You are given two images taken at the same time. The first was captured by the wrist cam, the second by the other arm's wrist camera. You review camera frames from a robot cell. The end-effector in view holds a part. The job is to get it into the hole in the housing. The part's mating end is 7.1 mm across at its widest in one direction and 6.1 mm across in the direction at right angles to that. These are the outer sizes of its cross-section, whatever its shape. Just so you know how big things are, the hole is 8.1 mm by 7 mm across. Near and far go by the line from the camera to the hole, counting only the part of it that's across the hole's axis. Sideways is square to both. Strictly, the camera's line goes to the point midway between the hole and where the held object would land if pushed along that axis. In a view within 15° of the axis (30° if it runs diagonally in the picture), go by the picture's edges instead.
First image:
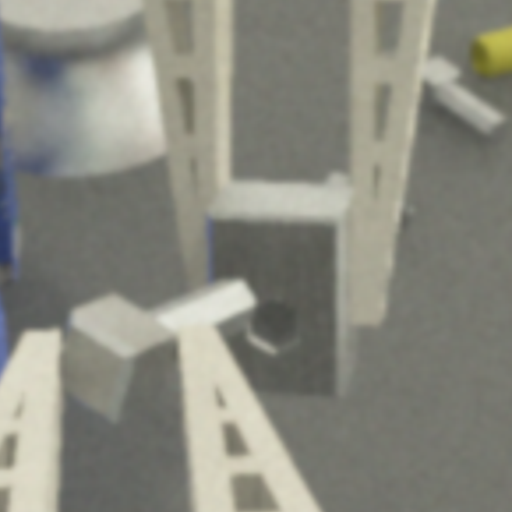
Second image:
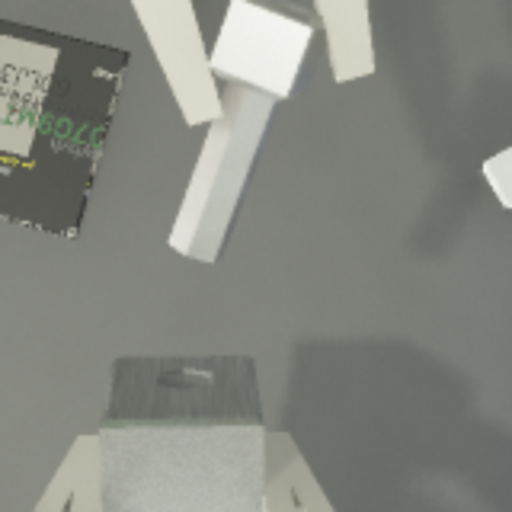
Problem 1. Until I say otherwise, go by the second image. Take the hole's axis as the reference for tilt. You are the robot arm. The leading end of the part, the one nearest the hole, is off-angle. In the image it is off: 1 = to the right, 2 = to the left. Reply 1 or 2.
2
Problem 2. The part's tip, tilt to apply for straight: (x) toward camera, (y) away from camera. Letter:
x
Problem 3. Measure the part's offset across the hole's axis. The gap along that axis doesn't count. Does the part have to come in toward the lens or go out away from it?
out
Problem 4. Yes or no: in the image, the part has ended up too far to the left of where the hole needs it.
No
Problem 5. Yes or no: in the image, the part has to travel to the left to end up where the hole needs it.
Yes
